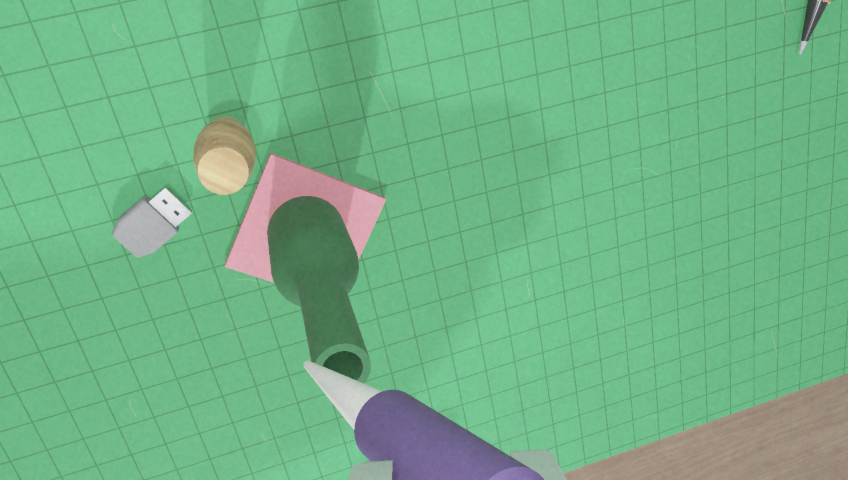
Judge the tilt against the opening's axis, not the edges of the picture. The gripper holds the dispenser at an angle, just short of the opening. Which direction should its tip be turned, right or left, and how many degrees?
Right, 14.8 degrees
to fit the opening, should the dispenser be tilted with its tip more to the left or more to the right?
right
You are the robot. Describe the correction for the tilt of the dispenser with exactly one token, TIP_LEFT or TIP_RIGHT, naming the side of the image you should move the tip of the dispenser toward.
TIP_RIGHT
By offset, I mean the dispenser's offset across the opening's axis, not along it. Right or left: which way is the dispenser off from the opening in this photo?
It's off to the left.
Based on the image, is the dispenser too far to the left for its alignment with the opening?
Yes
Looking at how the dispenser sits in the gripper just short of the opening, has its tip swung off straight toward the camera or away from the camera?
Its tip has swung 14.2° away from the camera.
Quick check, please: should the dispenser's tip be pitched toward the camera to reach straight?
Yes
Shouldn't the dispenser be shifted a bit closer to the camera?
No
